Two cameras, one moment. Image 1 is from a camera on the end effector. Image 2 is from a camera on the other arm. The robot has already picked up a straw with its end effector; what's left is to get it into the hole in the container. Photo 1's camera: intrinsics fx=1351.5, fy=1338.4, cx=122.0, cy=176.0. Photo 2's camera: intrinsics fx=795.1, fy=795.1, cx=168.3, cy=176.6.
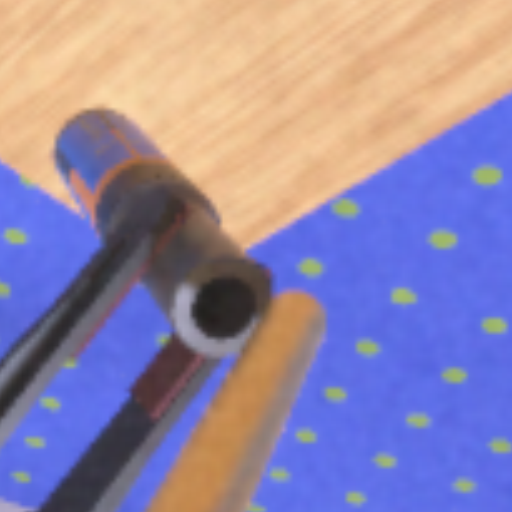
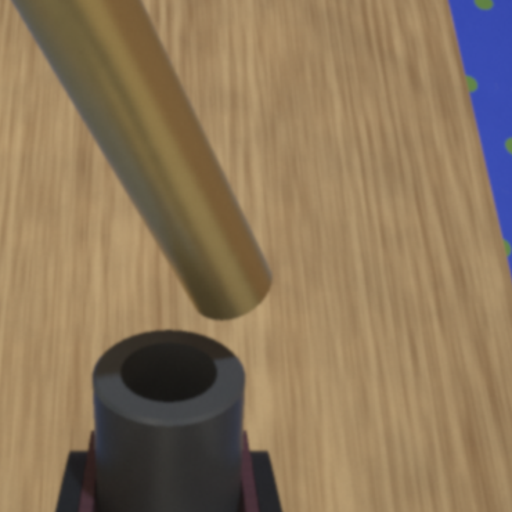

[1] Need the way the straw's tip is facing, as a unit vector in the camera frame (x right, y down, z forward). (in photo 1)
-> [0.28, -0.21, 0.94]
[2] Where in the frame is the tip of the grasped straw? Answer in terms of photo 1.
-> [295, 320]
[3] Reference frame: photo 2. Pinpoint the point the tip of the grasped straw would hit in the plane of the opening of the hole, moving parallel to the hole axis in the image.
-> [229, 339]
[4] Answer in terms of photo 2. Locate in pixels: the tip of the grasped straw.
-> [231, 285]
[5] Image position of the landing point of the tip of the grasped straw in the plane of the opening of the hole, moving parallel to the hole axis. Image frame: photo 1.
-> [280, 304]
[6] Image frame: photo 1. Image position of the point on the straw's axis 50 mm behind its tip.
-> [225, 456]
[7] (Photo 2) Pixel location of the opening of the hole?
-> [168, 370]
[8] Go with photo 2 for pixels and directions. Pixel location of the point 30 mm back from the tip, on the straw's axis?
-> [116, 72]
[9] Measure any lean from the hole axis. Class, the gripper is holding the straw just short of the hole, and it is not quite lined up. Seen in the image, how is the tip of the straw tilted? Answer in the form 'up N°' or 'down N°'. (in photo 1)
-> down 2°
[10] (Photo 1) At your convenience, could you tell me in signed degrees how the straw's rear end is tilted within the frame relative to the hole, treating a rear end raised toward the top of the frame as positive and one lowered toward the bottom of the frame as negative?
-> +2°
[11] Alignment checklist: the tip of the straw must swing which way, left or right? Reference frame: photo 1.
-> left
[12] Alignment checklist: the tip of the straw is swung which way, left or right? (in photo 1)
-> right
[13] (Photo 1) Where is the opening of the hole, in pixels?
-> [223, 308]
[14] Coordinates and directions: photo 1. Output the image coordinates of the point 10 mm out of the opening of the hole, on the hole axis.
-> [242, 331]
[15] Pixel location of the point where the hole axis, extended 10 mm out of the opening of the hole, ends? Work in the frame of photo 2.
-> [168, 290]
